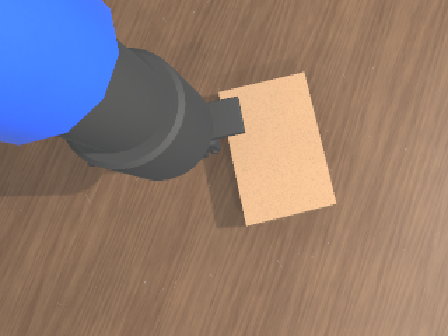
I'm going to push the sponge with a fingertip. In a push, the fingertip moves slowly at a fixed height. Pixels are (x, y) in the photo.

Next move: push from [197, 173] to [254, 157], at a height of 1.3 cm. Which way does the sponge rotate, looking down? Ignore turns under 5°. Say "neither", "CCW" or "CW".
neither
